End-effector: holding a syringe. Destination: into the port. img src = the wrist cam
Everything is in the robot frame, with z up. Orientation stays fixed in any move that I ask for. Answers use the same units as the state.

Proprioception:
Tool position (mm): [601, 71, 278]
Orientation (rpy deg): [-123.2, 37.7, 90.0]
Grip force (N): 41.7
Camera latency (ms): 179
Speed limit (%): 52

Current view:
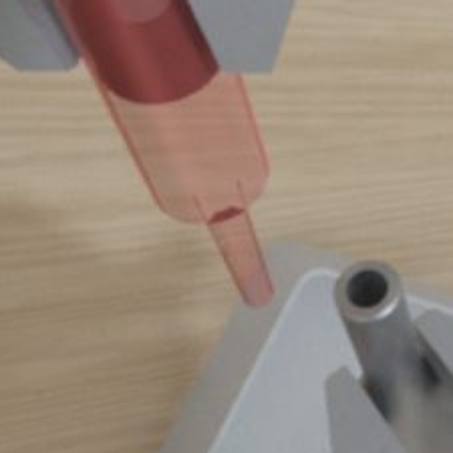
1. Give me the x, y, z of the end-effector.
[601, 71, 278]
